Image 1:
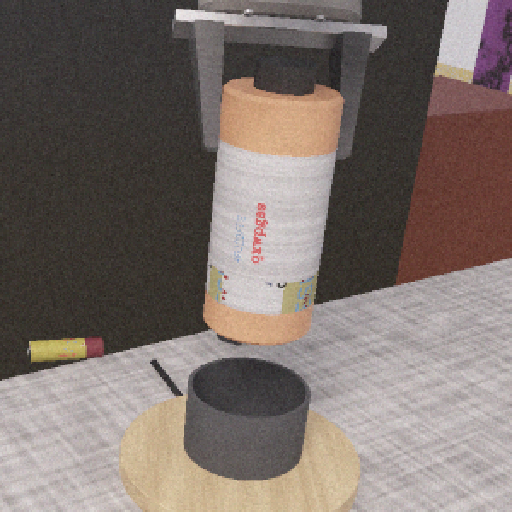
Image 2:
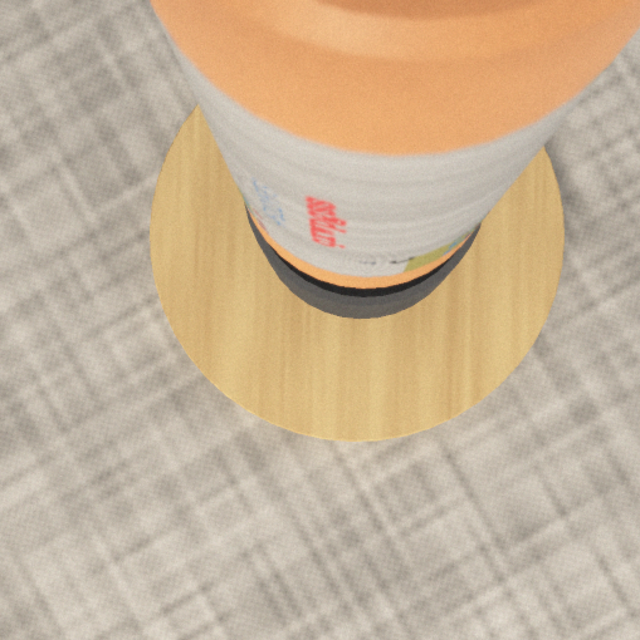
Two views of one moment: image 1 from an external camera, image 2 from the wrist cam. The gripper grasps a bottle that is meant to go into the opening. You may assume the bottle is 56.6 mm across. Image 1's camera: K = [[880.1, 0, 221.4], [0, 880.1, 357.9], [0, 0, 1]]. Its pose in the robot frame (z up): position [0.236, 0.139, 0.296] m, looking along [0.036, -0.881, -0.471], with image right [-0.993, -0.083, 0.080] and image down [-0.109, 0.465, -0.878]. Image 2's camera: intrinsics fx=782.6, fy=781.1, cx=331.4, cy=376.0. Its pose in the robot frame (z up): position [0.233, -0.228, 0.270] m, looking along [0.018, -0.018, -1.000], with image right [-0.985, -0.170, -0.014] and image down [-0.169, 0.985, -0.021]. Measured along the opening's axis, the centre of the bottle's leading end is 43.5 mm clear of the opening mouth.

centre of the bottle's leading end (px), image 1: [256, 322]
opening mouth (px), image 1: [249, 386]
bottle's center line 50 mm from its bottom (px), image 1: [266, 232]
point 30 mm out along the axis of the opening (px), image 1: [254, 339]
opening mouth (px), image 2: [365, 183]
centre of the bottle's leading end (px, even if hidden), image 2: [365, 164]
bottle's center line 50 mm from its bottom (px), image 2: [377, 71]
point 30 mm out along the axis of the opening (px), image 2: [368, 150]
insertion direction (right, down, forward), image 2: [0.01, 0.02, 1.00]
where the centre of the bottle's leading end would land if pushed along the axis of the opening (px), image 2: [361, 209]
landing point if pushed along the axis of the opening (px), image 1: [248, 393]
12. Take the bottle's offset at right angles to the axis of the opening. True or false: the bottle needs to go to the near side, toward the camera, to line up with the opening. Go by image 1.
False
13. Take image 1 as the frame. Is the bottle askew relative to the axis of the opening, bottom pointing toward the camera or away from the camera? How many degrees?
toward, 1°
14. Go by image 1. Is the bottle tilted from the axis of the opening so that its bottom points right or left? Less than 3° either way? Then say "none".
none
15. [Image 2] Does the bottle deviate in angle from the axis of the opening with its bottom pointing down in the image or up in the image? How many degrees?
0°
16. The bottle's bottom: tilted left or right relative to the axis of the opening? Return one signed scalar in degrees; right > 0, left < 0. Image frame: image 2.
0
